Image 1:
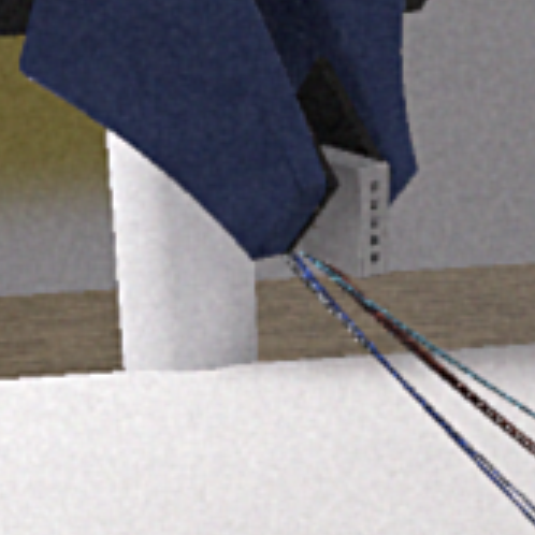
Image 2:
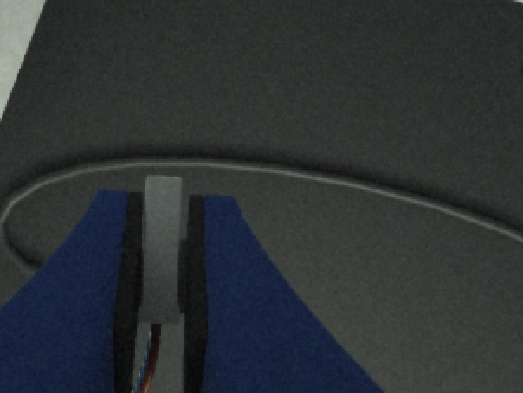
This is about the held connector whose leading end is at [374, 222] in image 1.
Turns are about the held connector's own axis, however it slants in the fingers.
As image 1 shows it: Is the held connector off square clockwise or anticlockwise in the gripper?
anticlockwise
